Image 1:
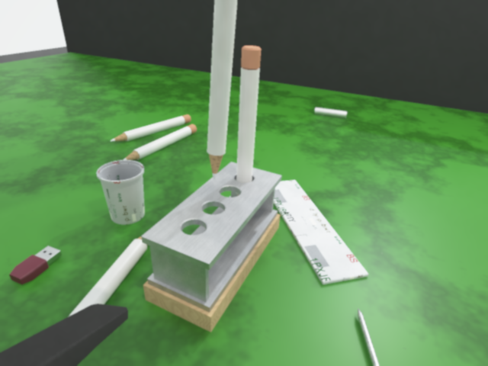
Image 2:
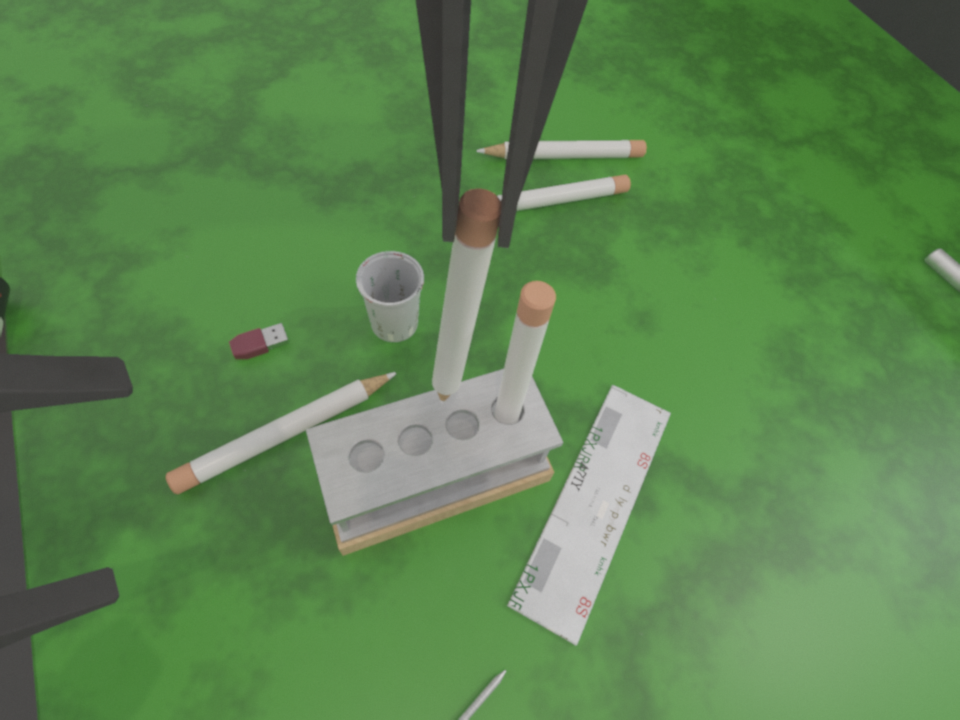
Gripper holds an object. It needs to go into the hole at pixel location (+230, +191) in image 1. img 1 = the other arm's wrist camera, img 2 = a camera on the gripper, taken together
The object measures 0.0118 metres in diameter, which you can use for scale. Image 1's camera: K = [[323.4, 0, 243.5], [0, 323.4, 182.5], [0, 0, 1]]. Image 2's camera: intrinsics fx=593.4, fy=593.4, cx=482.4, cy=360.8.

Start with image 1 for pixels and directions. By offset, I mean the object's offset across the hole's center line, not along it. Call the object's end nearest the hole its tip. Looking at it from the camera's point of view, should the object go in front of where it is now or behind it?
behind
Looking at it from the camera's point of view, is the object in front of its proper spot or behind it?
front
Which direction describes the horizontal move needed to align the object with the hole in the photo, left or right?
Right
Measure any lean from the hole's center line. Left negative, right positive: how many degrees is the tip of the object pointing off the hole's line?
-3°
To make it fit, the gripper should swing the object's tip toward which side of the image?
Right
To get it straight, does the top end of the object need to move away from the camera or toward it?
Toward
